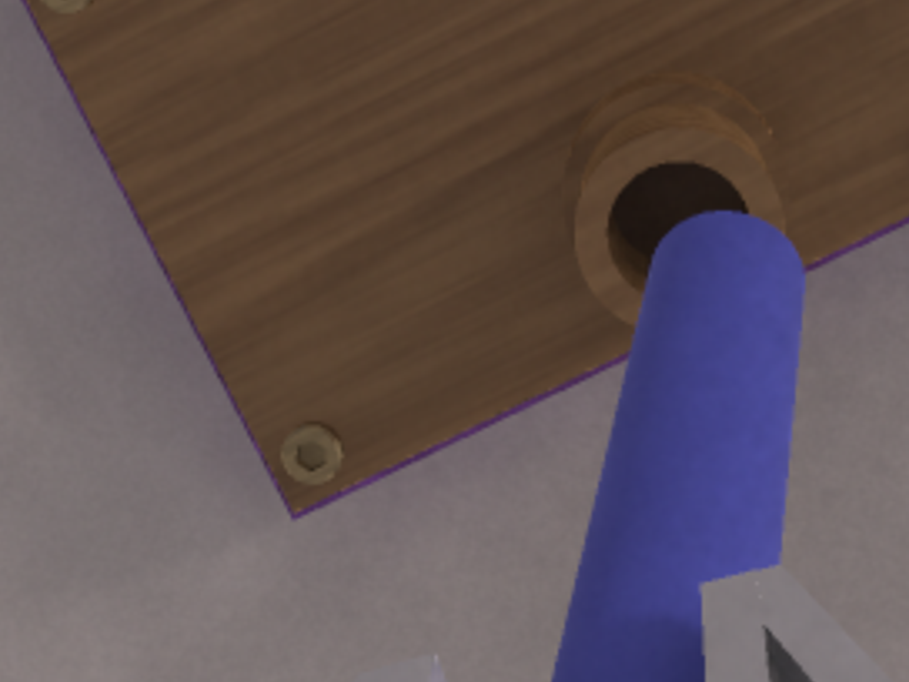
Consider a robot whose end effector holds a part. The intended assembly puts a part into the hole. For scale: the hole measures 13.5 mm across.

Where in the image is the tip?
[727, 279]
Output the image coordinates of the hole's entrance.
[679, 233]
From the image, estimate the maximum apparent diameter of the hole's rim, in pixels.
145
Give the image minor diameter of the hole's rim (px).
142
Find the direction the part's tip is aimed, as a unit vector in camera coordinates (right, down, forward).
[0.15, -0.39, 0.91]
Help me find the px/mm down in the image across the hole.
10.6
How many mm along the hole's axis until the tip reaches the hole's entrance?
Can't tell exactly from nearly end-on: roughly 24 to 43 mm. A side view would help.
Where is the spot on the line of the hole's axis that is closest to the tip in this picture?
[686, 306]
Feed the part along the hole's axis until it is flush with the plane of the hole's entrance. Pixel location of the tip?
[713, 210]
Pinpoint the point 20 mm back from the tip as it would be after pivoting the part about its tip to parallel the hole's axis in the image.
[740, 342]
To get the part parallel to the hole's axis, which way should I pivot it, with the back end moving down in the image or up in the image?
Up
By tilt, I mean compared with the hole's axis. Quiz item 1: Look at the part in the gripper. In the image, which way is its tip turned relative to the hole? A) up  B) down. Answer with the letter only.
A
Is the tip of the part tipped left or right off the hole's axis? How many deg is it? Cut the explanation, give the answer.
6.9 degrees right
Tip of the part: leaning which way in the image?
Right
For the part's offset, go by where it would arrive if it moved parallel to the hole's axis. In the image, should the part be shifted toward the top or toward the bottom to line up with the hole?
Toward the bottom
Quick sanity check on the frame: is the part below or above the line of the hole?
Above
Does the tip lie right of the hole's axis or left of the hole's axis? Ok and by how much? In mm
3.1 mm right
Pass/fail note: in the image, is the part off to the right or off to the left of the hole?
Off to the right
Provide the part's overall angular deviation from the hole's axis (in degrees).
19.4
